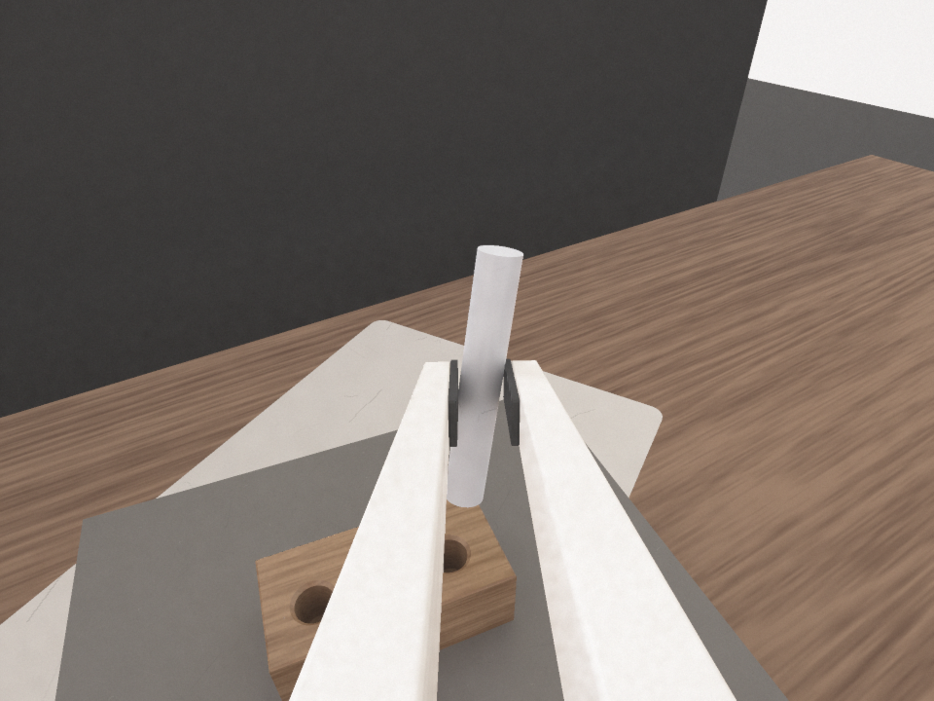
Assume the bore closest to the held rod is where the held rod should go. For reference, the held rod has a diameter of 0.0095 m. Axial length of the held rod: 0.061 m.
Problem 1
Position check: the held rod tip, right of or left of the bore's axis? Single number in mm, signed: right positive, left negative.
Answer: 4
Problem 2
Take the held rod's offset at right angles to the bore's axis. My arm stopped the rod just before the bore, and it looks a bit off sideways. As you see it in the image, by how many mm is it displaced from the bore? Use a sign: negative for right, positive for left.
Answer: -4 mm
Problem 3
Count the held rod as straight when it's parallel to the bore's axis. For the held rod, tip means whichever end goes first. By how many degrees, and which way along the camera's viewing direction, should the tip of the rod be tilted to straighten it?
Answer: 14° away from the camera
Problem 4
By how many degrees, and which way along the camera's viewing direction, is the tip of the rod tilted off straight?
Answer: 14° toward the camera
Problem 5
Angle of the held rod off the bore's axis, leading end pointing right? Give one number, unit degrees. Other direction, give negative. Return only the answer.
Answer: -9
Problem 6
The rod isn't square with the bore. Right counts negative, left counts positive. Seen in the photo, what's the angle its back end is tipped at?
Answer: -9°
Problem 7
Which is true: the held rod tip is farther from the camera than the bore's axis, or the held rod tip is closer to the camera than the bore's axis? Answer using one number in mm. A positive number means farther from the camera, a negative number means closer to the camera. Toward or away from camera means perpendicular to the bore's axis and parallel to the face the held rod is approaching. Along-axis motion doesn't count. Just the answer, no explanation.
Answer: 2
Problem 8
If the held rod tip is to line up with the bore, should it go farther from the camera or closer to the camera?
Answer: Closer
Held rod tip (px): [463, 495]
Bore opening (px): [448, 553]
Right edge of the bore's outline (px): [467, 552]
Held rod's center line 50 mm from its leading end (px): [492, 300]
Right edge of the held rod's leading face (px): [483, 496]
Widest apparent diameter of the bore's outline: 38 px
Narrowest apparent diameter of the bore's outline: 33 px
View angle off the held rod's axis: 54°
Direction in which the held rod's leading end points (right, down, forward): [-0.13, 0.92, 0.38]
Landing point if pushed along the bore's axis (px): [465, 545]
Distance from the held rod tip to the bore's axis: 5 mm
